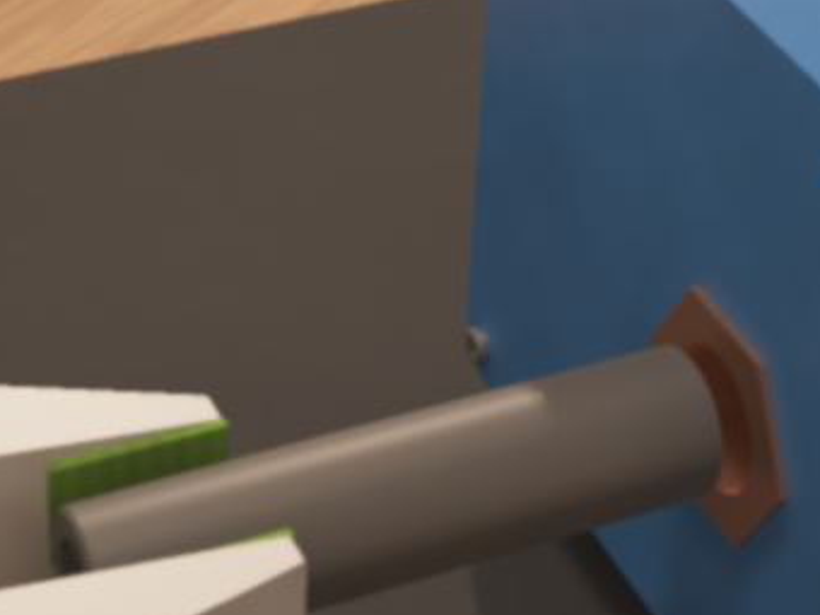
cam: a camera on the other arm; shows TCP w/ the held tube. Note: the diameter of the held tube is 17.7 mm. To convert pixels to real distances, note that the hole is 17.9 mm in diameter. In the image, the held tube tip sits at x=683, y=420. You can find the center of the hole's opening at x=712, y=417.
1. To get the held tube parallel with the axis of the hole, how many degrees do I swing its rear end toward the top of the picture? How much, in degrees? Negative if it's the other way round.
0
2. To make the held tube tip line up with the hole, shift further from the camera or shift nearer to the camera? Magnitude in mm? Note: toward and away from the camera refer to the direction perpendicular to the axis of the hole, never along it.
2 mm further
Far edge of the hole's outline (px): x=680, y=426
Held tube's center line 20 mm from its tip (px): x=530, y=463
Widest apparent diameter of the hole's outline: 156 px
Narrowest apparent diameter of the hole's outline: 67 px
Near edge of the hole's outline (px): x=745, y=408
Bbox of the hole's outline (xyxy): [674, 341, 751, 493]
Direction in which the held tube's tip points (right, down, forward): [0.90, -0.15, 0.41]
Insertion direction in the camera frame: [0.90, -0.15, 0.41]
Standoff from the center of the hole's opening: 4 mm
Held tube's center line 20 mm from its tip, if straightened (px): x=530, y=463
